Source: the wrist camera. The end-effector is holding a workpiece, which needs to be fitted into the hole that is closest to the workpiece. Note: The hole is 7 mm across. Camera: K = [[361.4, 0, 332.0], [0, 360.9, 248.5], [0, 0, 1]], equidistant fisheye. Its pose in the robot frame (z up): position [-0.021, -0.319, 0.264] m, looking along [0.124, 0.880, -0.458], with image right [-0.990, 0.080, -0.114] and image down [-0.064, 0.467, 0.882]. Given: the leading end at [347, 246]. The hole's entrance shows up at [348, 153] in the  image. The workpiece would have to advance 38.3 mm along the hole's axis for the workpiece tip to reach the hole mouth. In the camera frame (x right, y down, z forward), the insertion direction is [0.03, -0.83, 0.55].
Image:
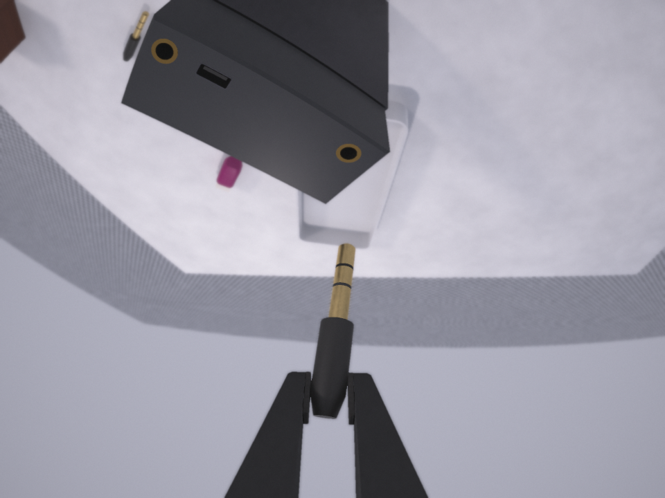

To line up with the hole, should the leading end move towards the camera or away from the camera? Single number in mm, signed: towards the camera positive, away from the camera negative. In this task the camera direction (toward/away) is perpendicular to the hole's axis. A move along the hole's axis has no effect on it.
10.7
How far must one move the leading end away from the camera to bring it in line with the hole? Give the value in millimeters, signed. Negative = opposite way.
-10.7
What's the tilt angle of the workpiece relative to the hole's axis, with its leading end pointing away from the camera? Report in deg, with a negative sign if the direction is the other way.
0
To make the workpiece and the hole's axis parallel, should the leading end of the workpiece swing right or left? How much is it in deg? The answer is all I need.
left, 5°
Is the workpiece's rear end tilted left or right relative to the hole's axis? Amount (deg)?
left, 5°
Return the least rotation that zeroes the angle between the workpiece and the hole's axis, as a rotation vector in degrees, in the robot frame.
[0, -5, -1]
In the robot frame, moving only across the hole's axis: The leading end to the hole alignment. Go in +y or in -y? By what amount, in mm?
-y, 10.7 mm
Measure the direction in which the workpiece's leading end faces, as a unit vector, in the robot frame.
[0.00, 0.10, -0.99]
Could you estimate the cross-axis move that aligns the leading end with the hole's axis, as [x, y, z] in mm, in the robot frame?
[-0.7, -10.7, -1.1]
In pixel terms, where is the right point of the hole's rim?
[357, 153]
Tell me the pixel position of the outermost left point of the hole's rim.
[340, 153]
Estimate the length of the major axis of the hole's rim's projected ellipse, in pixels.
17 px
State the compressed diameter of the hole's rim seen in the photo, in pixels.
13 px
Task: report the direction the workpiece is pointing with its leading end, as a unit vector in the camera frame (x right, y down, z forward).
[0.13, -0.83, 0.54]
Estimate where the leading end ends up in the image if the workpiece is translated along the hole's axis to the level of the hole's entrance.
[347, 172]
